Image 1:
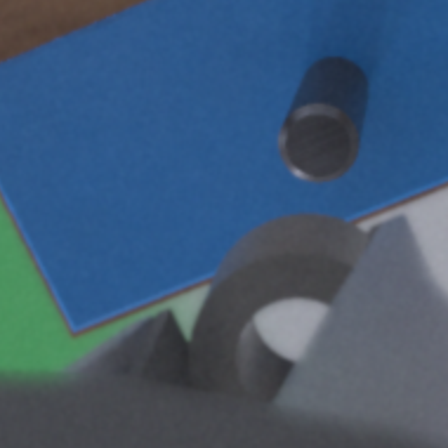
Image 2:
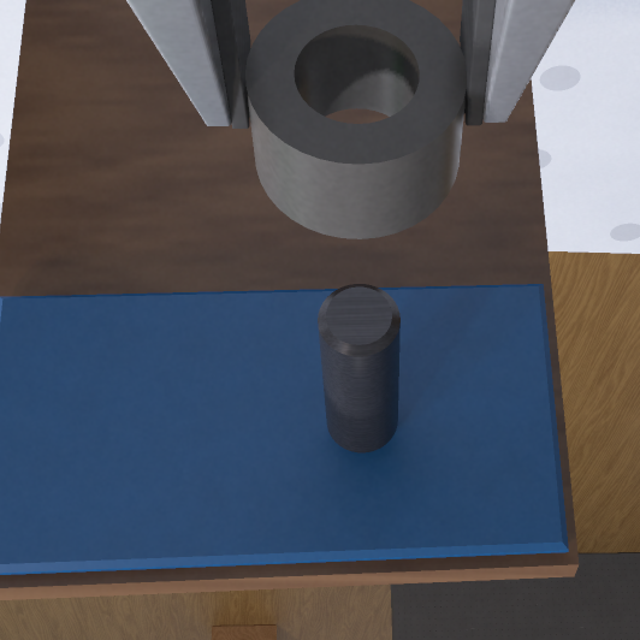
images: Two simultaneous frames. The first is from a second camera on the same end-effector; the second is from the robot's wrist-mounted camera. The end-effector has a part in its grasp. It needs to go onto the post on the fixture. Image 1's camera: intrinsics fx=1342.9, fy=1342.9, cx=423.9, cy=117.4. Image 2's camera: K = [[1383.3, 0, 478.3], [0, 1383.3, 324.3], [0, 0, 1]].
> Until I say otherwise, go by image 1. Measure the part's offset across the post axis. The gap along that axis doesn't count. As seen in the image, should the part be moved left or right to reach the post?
Left
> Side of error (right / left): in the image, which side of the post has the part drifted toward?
Right
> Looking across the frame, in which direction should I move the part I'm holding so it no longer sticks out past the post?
To the left.
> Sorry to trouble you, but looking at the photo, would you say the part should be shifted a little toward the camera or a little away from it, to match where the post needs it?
toward
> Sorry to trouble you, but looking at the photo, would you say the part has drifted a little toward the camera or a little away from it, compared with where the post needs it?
away
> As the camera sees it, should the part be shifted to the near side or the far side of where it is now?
the near side
